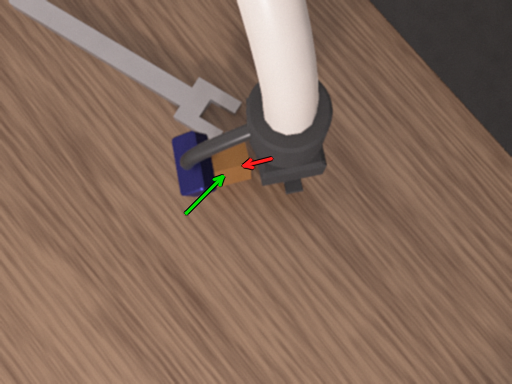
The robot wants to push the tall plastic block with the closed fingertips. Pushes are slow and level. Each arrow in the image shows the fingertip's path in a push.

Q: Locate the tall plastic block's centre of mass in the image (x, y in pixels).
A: (228, 164)
